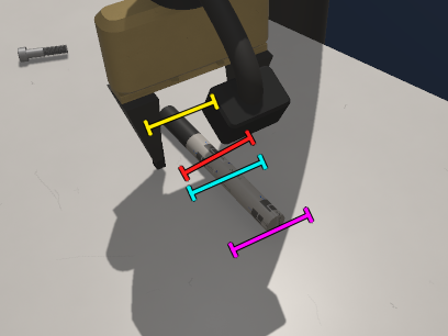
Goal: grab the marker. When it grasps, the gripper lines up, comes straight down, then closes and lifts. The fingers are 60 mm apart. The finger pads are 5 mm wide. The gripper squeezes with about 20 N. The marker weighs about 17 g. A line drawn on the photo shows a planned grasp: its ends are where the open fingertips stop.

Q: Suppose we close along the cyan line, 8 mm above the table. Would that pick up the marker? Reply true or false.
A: true
